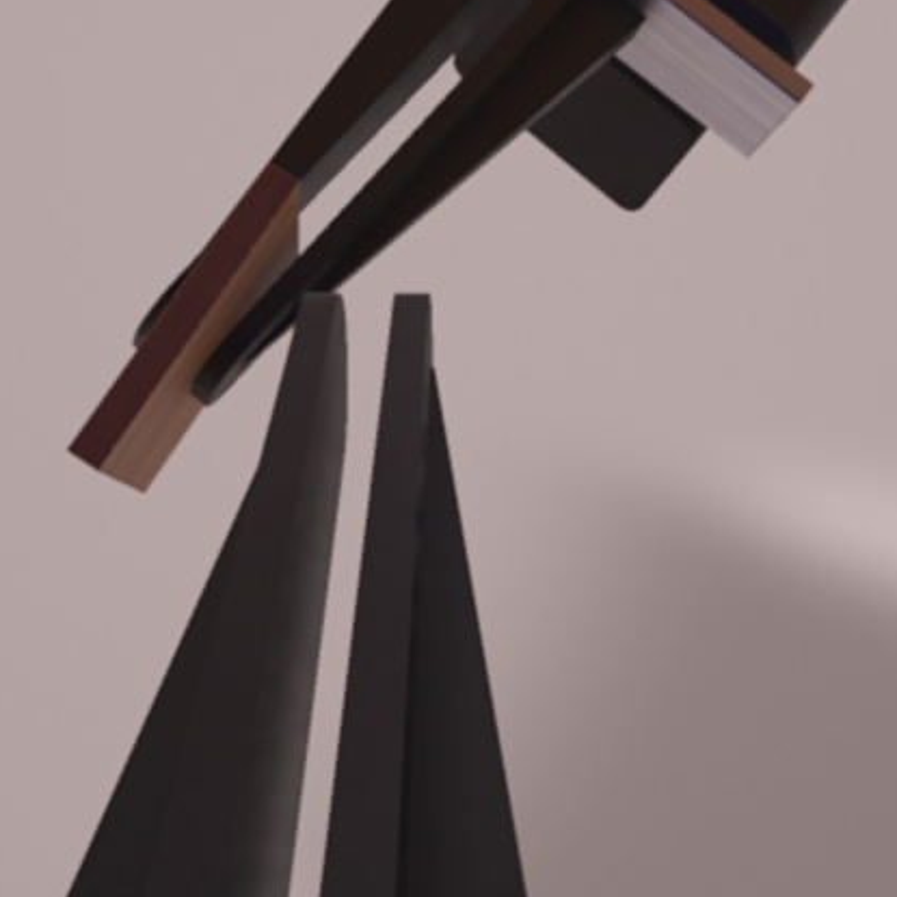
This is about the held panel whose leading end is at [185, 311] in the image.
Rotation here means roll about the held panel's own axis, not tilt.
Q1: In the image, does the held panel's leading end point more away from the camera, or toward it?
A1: toward
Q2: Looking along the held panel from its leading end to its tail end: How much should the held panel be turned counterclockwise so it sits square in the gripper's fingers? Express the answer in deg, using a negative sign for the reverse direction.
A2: -6
